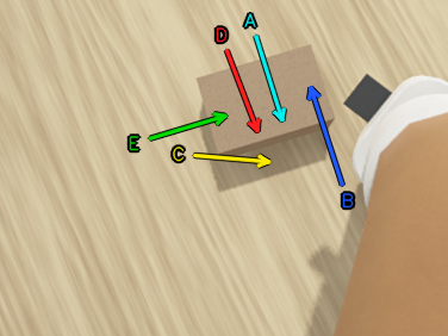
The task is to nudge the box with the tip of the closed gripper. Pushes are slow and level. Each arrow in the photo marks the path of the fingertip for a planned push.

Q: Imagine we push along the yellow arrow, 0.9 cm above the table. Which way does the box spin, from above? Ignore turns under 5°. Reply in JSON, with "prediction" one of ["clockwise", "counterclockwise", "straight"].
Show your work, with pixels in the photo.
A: The push goes from [194, 155] to [268, 161].
In the photo, it goes mostly right.
The center of mass is at [265, 104].
The push's line passes below the center of mass.
Pushing right, below the center of mass, turns it counterclockwise.
Answer: {"prediction": "counterclockwise"}
